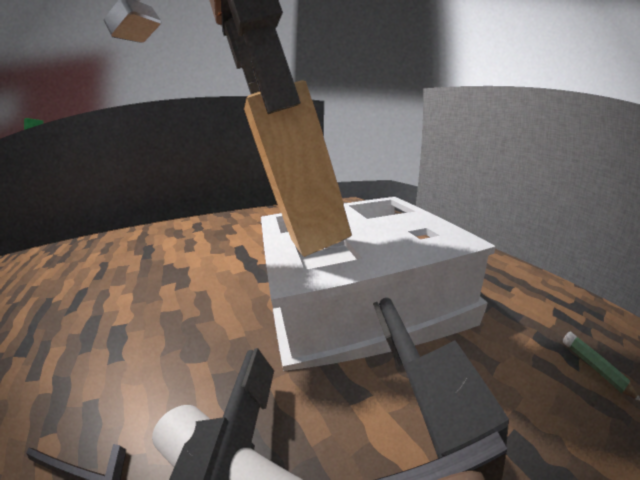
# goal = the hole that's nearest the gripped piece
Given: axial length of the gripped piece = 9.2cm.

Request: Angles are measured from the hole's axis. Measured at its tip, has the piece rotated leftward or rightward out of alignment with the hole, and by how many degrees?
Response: Rightward, 12°

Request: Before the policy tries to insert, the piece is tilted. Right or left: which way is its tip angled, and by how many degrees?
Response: Right, 12 degrees

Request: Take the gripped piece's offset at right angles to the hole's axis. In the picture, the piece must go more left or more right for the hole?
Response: More right

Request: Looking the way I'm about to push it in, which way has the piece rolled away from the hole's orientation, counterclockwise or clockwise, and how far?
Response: Counterclockwise, 5°.

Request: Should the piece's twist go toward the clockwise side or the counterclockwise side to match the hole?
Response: clockwise

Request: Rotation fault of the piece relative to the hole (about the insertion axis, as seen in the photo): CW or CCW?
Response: CCW
